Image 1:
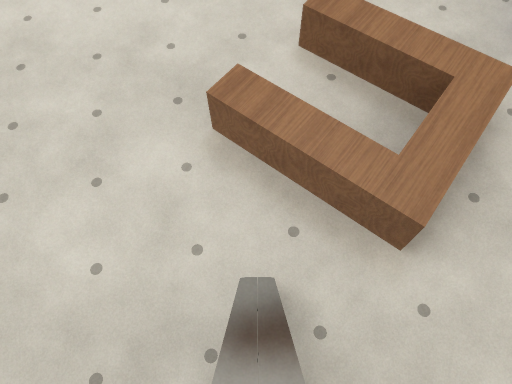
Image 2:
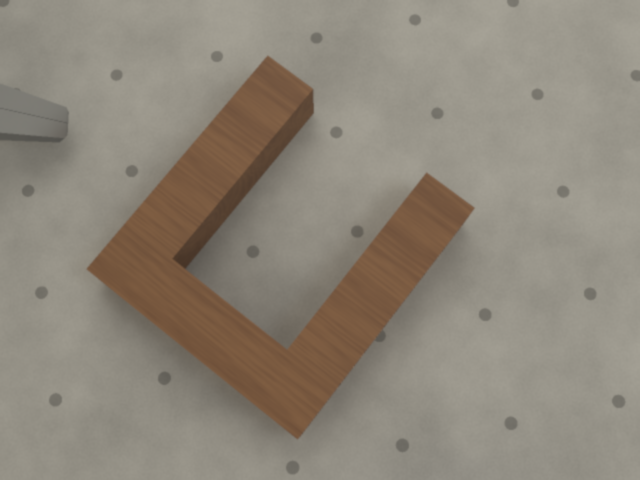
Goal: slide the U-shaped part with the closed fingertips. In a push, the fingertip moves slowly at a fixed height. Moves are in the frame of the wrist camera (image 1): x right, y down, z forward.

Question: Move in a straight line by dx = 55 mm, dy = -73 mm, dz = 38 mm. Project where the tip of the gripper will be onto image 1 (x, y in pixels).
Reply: (356, 133)

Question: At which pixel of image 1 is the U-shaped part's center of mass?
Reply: (374, 109)

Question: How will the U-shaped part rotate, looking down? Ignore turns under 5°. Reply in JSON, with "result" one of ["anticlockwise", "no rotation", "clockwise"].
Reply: {"result": "no rotation"}
